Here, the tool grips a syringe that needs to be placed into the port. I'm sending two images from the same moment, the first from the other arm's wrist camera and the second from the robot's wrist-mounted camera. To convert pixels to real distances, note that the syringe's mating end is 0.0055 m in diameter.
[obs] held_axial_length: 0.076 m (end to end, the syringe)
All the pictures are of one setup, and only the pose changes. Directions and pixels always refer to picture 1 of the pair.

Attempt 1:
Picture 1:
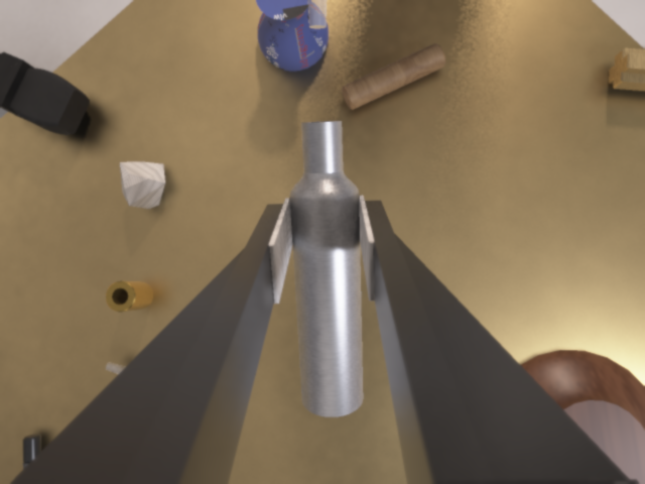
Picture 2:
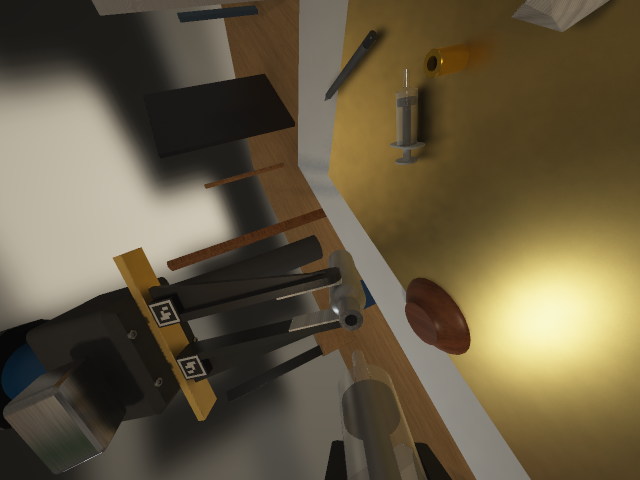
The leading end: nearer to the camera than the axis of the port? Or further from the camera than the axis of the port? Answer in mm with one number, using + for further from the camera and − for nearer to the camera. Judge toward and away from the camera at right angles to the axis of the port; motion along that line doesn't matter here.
0.0

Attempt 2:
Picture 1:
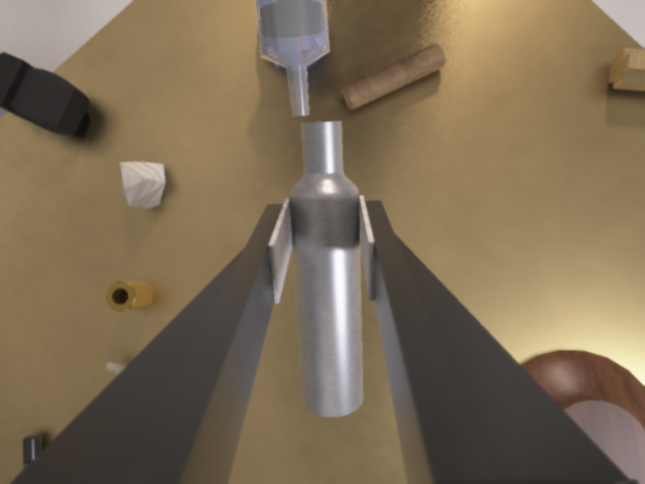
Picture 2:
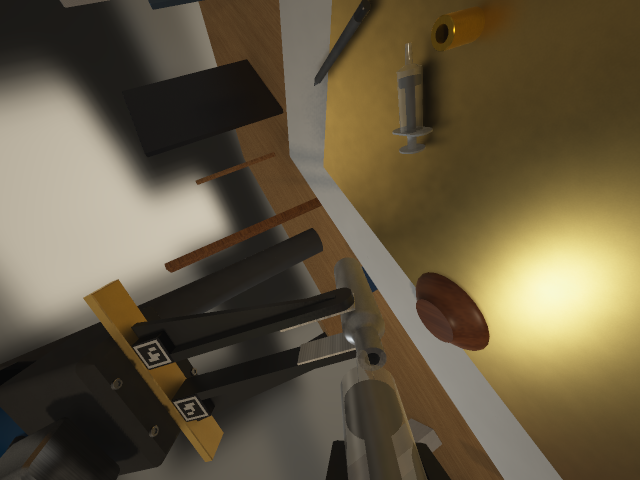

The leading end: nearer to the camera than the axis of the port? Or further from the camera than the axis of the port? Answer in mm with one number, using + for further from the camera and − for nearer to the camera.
-2.8

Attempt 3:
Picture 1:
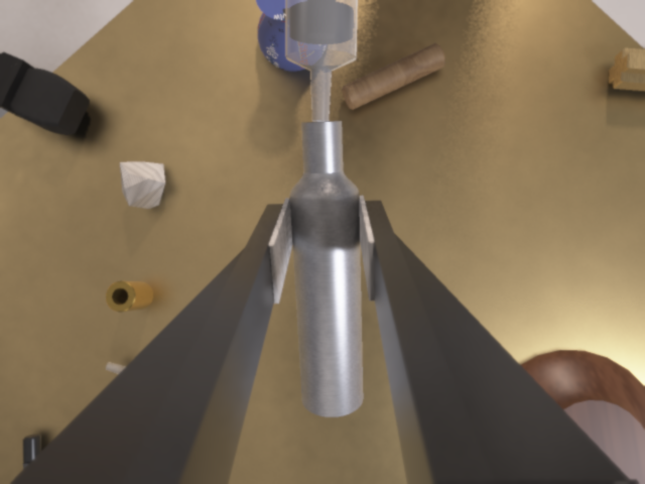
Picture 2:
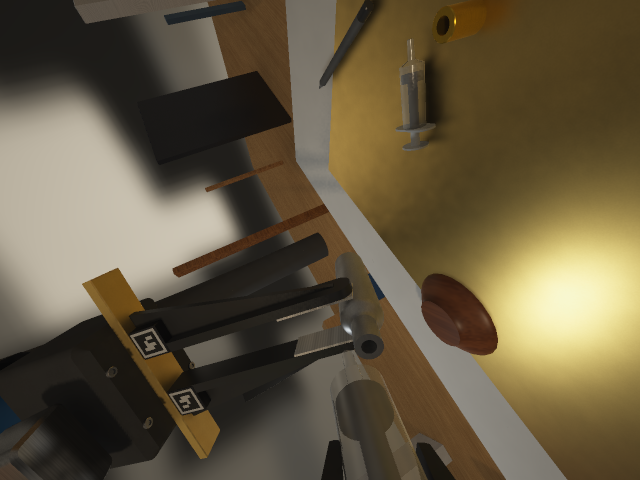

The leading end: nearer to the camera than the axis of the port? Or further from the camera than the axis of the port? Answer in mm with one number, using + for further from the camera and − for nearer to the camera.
-8.9

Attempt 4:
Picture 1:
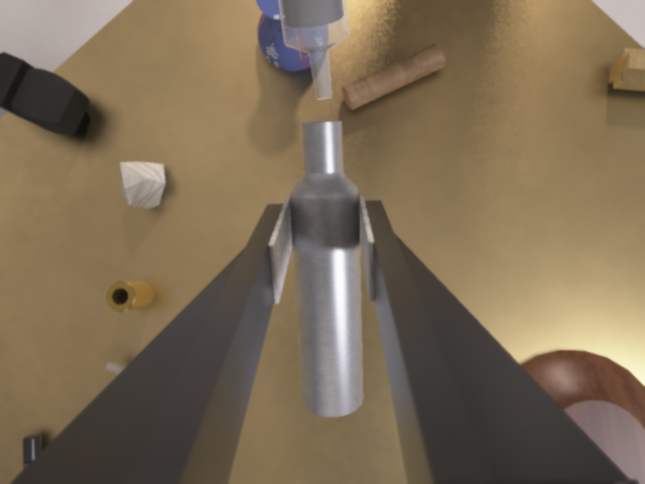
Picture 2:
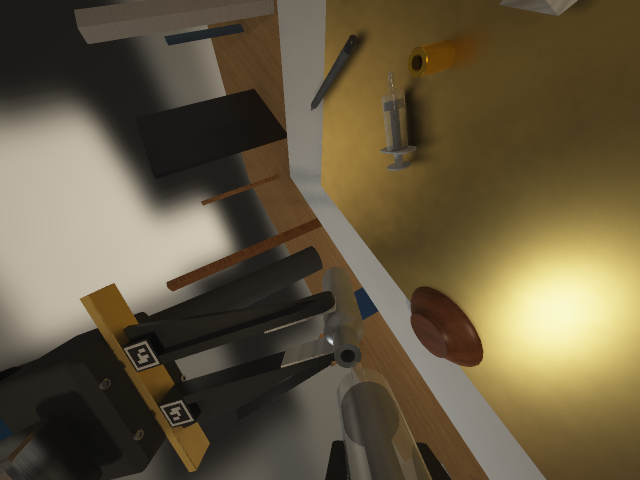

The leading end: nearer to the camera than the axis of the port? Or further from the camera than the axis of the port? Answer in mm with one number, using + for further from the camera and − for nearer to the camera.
2.2

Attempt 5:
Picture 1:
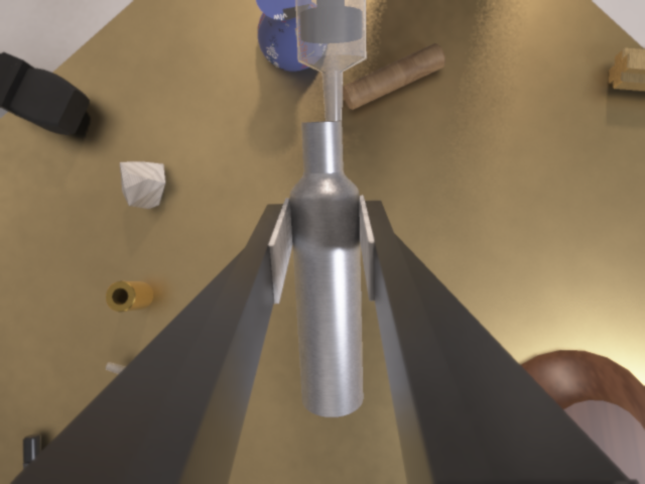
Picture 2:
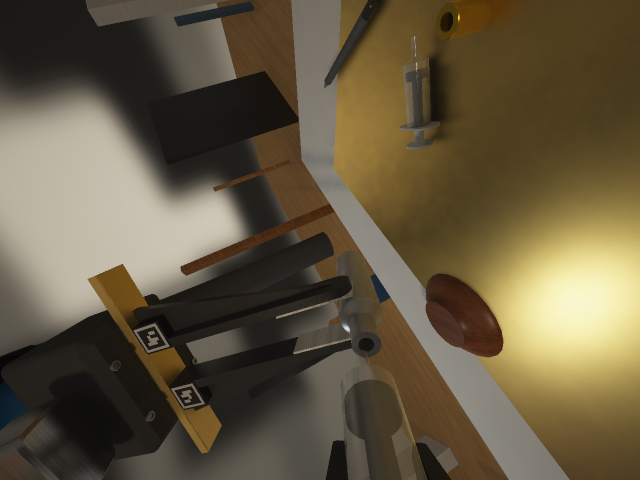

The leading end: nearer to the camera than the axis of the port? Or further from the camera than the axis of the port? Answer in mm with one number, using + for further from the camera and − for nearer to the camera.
-3.3
